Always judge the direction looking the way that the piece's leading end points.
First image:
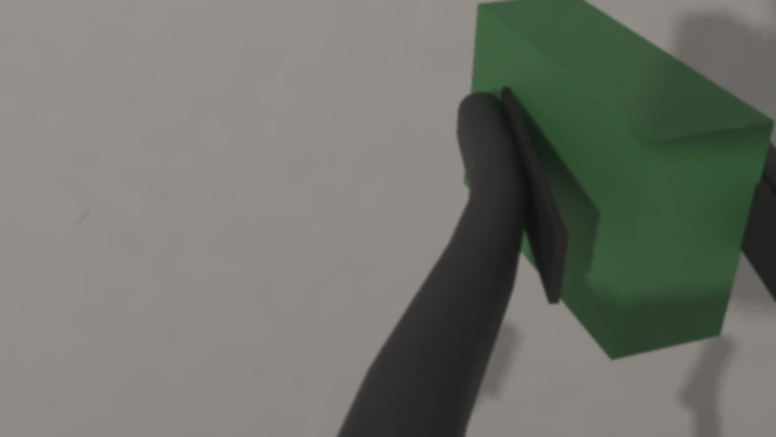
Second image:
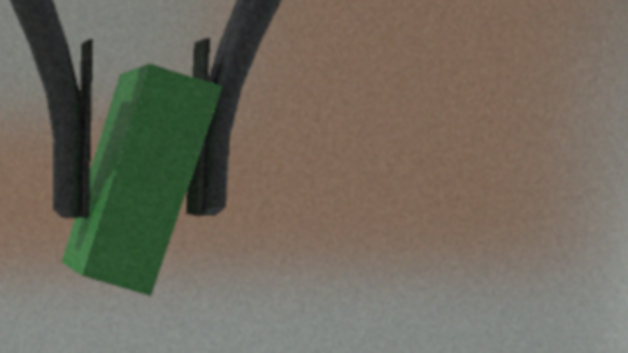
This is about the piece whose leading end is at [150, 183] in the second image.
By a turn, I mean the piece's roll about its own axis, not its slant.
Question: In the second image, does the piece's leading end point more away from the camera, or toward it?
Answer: Toward
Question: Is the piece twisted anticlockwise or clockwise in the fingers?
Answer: Anticlockwise
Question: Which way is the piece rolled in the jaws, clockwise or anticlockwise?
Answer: Anticlockwise
